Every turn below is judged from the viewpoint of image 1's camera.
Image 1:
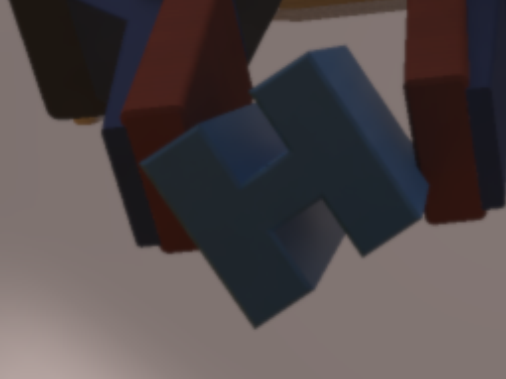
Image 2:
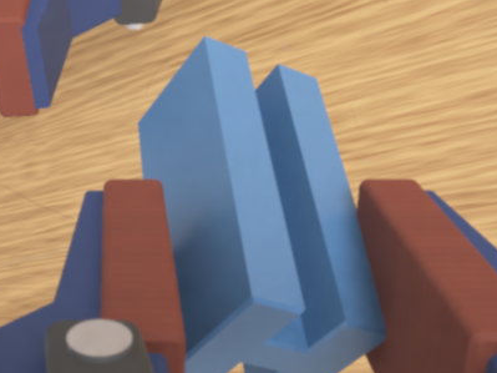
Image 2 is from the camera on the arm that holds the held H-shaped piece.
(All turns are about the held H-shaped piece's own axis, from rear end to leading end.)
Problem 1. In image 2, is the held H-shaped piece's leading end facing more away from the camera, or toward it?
Away

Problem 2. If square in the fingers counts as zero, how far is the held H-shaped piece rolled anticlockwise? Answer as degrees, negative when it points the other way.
+27
